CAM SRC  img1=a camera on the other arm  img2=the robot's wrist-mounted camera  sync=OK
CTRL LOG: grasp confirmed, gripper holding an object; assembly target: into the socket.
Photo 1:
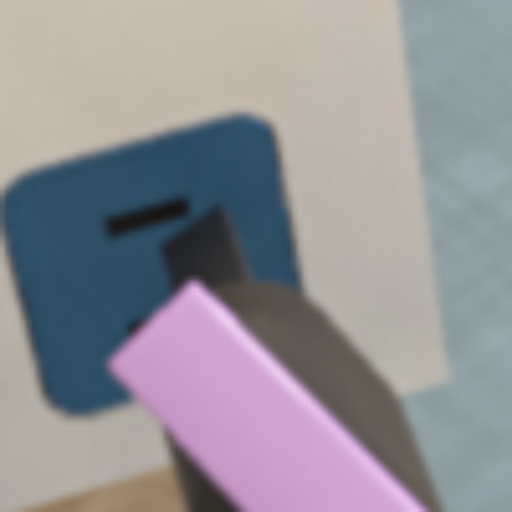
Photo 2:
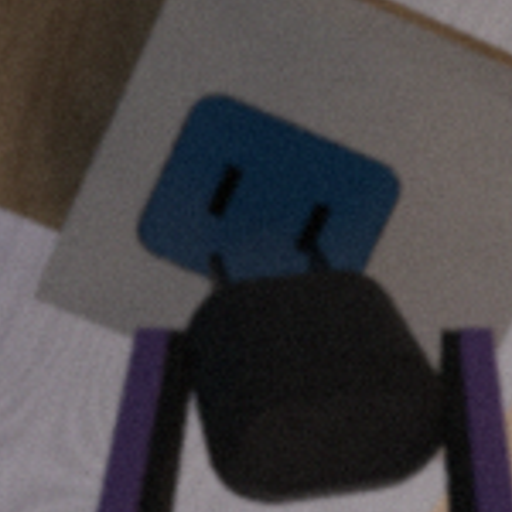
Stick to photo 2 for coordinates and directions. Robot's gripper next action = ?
Tilt the object's tail end 11° to the left, pivoting on its tip. Twist it 25° clockwise, as seen from its tail end. Move the object 6.0 mm nearer to the camera. Then push it straight in.
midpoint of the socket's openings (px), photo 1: [158, 270]
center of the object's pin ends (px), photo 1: [237, 275]
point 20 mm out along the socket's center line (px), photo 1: [224, 425]
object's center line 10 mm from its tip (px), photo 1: [258, 338]
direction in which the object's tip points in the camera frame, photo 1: [-0.32, -0.57, 0.76]
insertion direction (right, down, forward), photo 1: [-0.40, -0.68, 0.62]
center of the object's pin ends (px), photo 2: [263, 269]
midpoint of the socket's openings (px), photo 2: [269, 209]
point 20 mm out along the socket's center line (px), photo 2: [265, 273]
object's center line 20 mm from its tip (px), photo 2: [293, 339]
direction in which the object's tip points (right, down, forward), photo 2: [-0.23, -0.17, 0.96]
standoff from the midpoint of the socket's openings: 5.3 mm
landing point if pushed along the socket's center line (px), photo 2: [264, 252]
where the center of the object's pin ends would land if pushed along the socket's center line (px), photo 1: [219, 236]
